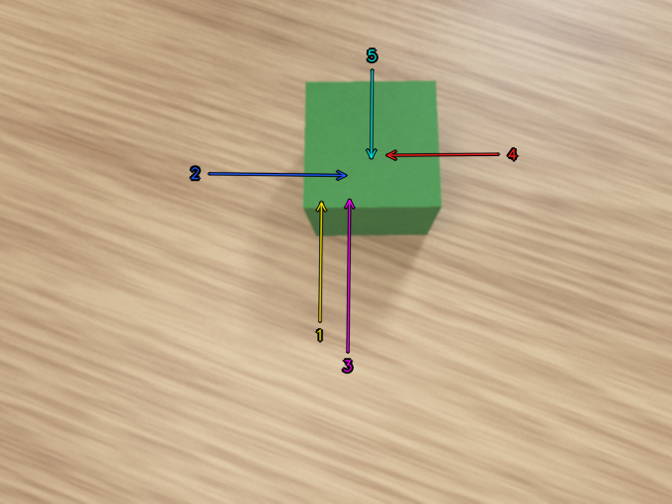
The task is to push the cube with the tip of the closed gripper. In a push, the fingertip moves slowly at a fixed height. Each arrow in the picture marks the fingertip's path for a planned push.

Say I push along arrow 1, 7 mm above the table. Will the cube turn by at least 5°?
Yes.
